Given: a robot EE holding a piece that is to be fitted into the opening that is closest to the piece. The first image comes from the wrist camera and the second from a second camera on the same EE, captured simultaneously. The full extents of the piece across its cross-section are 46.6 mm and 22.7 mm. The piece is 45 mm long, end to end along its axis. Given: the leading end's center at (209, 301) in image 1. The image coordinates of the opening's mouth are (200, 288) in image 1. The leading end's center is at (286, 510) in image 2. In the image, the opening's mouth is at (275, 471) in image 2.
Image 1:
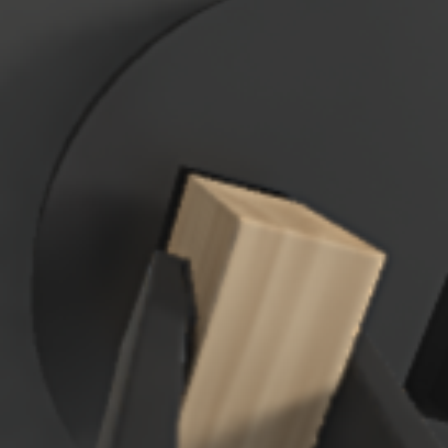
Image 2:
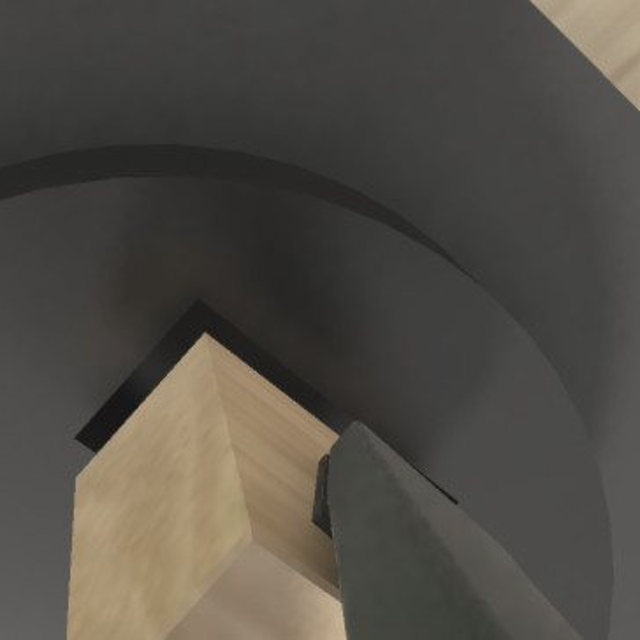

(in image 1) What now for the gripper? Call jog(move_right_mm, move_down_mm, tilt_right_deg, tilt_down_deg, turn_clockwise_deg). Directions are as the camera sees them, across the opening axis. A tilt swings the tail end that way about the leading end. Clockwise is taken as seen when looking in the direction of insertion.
jog(-0.1, 0.0, 0, 0, 0)
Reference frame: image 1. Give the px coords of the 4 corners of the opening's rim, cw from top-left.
(179, 164), (288, 194), (220, 401), (118, 378)
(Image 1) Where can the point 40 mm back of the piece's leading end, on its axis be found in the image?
(255, 372)
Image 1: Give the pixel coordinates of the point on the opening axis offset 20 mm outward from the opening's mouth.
(218, 316)
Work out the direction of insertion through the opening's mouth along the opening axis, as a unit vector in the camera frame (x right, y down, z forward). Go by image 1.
[-0.08, -0.32, 0.94]
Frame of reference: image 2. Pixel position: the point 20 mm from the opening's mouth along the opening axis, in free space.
(300, 552)
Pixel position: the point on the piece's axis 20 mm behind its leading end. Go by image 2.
(315, 603)
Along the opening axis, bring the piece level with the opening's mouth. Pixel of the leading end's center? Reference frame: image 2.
(275, 472)
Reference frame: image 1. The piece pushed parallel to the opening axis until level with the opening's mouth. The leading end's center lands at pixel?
(201, 288)
